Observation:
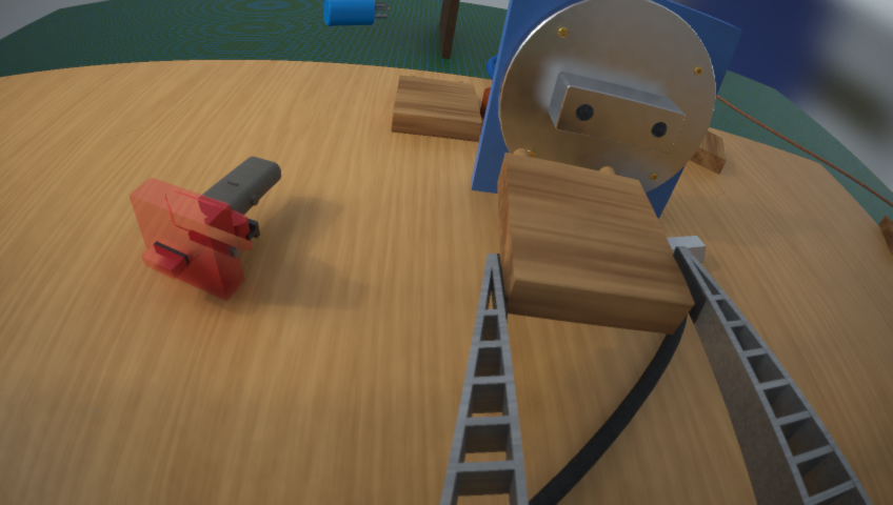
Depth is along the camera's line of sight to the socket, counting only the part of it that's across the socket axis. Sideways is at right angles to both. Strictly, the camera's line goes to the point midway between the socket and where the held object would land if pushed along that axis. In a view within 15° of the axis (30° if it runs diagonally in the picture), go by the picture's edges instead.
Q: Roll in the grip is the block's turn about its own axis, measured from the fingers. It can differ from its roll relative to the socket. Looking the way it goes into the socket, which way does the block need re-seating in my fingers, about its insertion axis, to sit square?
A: Counterclockwise

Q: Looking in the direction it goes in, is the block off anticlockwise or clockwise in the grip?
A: clockwise

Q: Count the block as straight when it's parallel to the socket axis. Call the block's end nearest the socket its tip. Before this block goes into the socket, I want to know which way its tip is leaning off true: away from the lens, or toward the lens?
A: Away from the lens

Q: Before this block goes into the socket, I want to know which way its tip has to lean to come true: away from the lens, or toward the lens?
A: Toward the lens

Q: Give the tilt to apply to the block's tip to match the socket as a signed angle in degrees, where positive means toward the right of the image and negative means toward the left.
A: -2.5°

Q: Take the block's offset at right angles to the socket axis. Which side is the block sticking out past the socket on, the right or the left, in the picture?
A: left
